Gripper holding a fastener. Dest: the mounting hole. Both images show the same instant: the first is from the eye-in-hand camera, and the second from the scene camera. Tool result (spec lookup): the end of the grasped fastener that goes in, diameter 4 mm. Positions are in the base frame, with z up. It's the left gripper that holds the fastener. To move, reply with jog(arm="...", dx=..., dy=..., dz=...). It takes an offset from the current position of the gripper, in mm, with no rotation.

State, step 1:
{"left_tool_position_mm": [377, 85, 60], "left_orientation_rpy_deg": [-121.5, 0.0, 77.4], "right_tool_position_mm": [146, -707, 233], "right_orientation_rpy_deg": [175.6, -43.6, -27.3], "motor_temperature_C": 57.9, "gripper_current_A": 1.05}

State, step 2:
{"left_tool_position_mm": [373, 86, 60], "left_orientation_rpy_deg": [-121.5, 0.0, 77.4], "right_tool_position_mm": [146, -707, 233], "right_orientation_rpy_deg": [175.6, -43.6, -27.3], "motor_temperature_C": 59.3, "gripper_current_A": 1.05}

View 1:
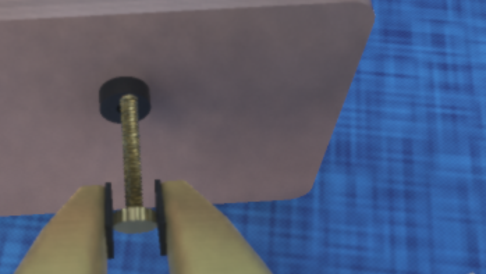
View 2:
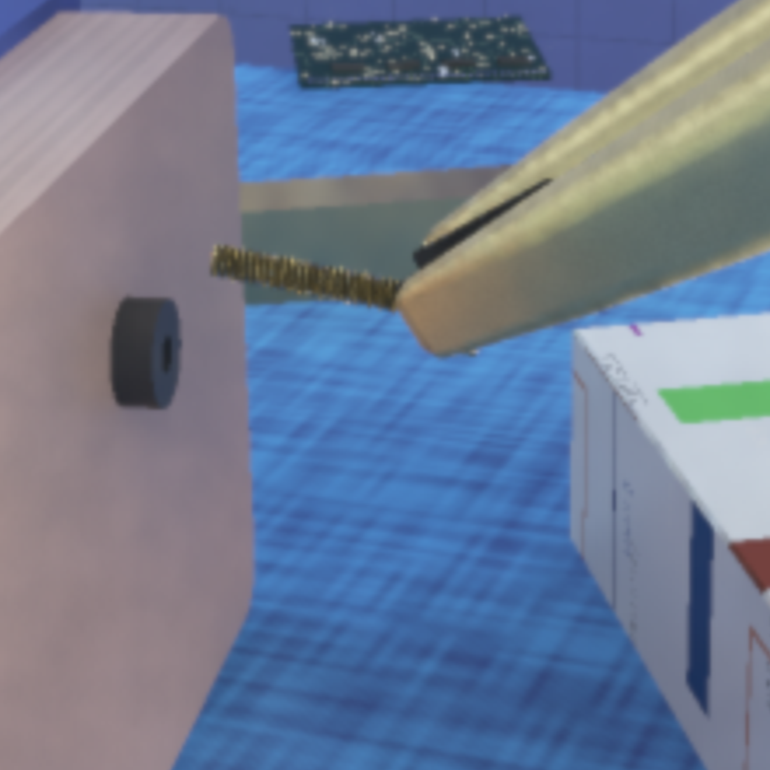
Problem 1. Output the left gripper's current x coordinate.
373 mm

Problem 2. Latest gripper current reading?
1.05 A

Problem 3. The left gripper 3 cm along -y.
jog(arm="left", dx=0, dy=-30, dz=0)
